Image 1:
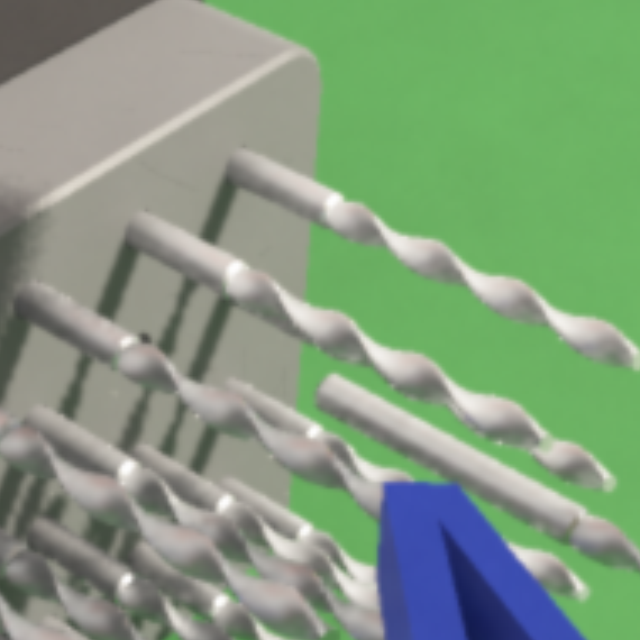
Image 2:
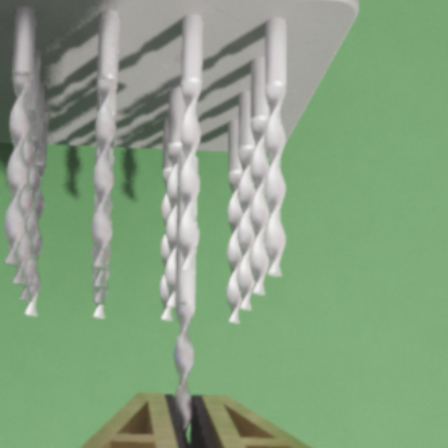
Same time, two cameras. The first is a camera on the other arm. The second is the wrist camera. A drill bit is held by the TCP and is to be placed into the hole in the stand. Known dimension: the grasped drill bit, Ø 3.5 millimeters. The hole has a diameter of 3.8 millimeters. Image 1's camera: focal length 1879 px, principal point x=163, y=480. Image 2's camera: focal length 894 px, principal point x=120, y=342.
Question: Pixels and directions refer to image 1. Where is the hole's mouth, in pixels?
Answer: x=137, y=350

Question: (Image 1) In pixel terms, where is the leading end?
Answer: x=323, y=390

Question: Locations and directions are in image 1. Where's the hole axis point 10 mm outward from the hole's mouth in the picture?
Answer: x=216, y=394

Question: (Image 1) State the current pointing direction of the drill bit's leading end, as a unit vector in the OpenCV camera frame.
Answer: [-0.75, -0.46, 0.48]

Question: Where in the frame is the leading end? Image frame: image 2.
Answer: x=187, y=157

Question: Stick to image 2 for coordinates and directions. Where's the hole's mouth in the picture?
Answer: x=184, y=58

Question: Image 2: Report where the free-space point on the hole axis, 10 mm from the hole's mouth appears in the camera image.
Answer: x=183, y=109

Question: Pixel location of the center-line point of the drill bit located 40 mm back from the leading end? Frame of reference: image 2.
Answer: x=183, y=384

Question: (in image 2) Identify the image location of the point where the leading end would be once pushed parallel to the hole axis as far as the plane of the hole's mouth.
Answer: x=189, y=40

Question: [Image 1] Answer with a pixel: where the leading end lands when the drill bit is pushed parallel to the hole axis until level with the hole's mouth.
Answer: x=140, y=289

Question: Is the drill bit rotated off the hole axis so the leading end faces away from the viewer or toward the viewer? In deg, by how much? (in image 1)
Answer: 0 degrees

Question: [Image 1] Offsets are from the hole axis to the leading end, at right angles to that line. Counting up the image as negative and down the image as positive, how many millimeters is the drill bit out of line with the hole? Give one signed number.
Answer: -5.2 mm

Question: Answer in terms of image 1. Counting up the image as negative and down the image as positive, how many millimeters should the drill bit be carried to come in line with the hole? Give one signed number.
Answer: +5.2 mm

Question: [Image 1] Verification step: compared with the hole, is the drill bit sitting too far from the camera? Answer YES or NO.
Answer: NO

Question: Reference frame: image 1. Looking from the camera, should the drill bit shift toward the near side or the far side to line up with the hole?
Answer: Far side
